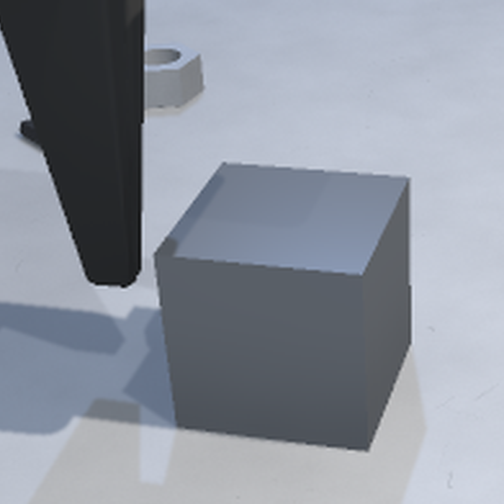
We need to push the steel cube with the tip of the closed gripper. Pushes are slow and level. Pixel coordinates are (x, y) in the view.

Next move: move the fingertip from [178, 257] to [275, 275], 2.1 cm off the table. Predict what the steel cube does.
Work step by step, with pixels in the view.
In the view, it goes mostly right.
The center of mass is at [293, 302]. Projected to the push's height, it's at [294, 324].
The push's line passes above the center of mass.
Pushing right, above the center of mass, turns it clockwise.
Answer: It slides, and turns clockwise by about 20° (seen from above).
